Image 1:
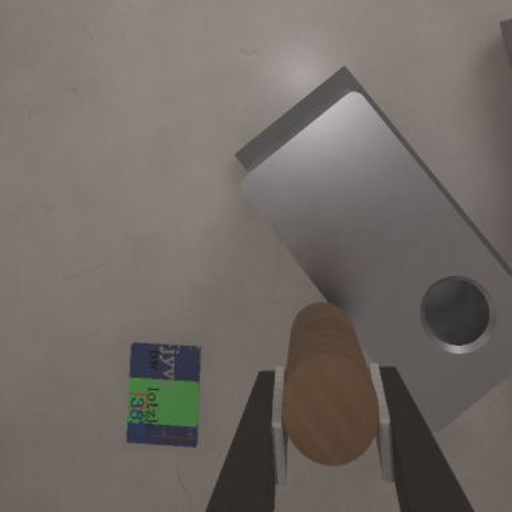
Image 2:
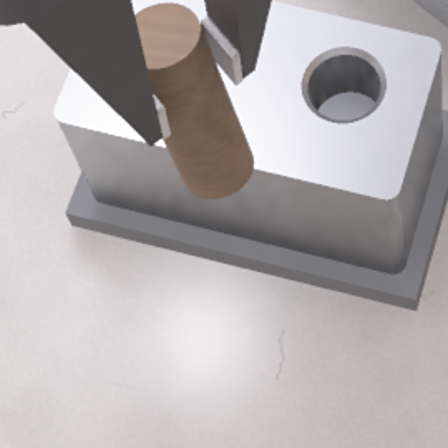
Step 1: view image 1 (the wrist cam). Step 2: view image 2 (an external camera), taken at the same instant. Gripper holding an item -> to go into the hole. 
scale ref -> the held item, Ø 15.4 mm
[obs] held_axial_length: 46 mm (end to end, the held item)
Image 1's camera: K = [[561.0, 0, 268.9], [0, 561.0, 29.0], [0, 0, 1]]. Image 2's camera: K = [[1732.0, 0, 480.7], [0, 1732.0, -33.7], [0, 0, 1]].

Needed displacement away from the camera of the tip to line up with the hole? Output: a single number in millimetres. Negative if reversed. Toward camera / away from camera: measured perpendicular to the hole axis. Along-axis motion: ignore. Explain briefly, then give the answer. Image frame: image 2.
Image 2: tip at (217,167), hole at (343,84)
Image 1: tip at (322,337), hole at (458,314)
Let g be the gap along the axis, d the offset away from image 2's camera, and s the offset to the right in image 2
s ≈ -29.5 mm
In image 2 it looks -13.4 mm out along the axis: 0.44 g + 0.89 d + 0.08 s = -13.4
In image 1 it looks -10.7 mm out along the axis: 0.43 g - 0.51 d + 0.75 s = -10.7
Solving: g = 7.5 mm, d = -16.1 mm
Final answer: 16.1

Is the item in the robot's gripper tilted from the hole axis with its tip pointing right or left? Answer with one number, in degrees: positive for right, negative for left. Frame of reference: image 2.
5

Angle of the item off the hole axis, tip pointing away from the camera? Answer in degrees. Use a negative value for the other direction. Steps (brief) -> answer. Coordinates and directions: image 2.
Tip at (217,167)
30 mm back along its center line: (181,84)
If it were straight, that would be at (198,105)
The difference has a component of 25.6 px farther from the camera
At about 4.64 px/mm, that's 25.6 / 4.64 = 5.5 mm
Its tail end leans asin(5.5 / 30) = 11° that way, so its tip points closer to the camera
Final answer: -11

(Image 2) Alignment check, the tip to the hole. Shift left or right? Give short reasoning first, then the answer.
Tip at (217,167), hole at (343,84)
Gap along the axis ≈ 7.4 mm
Pushed straight in, it lands at (221,181)
Its miss has a component of 139.3 px left
Scale that way ≈ 4.72 px/mm
Offset = 139.3 / 4.72 = 29.5 mm
Final answer: right
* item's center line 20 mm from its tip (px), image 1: (325,361)
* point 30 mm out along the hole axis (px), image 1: (500,380)
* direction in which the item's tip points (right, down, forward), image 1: [0.07, 0.28, 0.96]
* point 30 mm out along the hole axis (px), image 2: (335,19)
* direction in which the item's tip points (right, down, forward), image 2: [0.12, 0.62, 0.77]
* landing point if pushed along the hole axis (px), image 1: (321,323)
